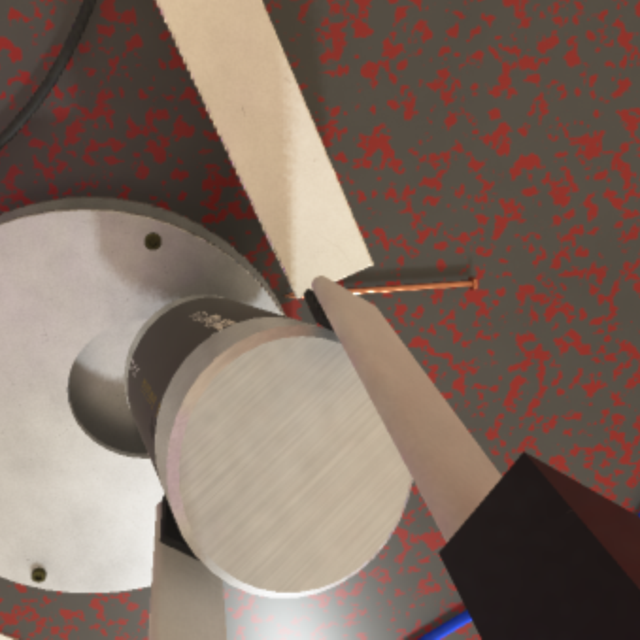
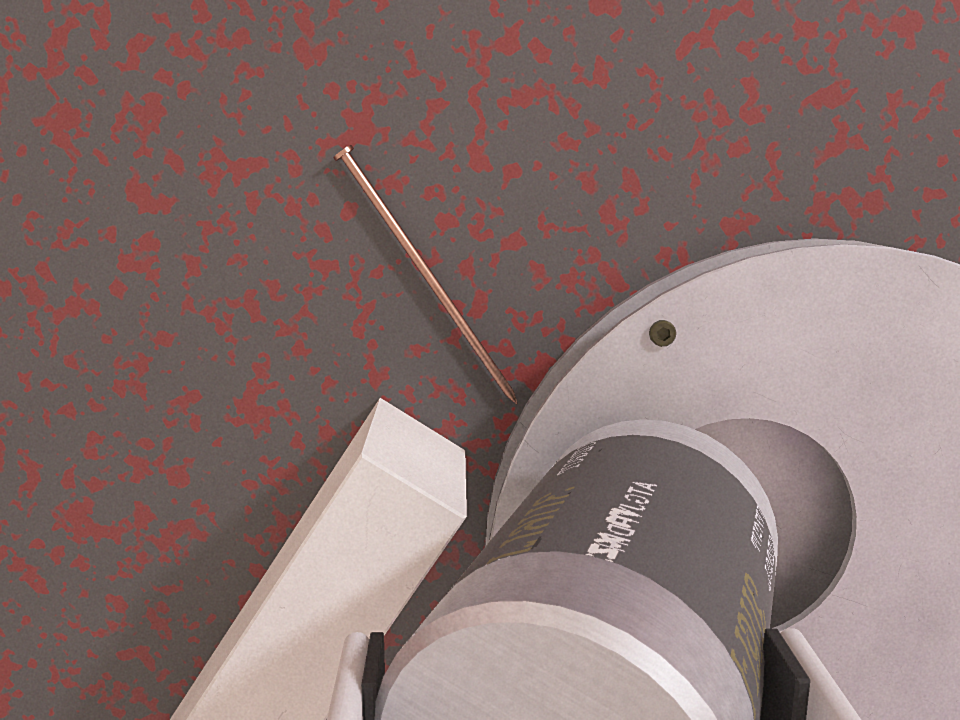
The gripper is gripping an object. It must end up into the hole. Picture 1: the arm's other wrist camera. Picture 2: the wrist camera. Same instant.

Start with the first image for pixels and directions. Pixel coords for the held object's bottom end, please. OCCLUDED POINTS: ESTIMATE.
[201, 373]
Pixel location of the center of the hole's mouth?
[146, 391]
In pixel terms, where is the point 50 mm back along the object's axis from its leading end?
[244, 411]
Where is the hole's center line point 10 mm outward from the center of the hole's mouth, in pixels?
[146, 407]
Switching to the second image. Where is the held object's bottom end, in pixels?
[654, 530]
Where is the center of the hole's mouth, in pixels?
[737, 533]
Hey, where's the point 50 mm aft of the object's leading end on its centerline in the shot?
[605, 643]
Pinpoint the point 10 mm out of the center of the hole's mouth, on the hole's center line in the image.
[750, 550]
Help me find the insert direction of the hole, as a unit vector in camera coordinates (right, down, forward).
[-0.02, -0.22, 0.98]
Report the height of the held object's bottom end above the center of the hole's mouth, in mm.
16.2 mm
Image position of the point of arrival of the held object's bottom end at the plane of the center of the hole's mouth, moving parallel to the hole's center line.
[639, 503]
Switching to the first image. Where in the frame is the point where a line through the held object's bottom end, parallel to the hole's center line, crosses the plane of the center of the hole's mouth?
[199, 349]
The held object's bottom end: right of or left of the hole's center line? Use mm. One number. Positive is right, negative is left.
19.7
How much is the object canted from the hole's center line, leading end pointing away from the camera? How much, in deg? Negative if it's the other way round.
19.6
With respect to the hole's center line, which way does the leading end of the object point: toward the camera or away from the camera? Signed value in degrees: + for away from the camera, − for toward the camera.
19.6
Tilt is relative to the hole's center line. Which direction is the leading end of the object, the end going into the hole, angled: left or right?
left
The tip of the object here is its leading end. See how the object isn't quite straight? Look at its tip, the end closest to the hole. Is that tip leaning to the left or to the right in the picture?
Left
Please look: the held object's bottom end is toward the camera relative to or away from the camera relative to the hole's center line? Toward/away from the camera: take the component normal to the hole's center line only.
Toward
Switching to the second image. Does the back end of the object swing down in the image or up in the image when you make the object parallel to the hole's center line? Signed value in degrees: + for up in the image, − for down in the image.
1.4
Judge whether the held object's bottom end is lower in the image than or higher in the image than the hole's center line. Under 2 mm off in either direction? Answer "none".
Higher
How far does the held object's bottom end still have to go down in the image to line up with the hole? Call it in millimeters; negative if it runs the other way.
8.0
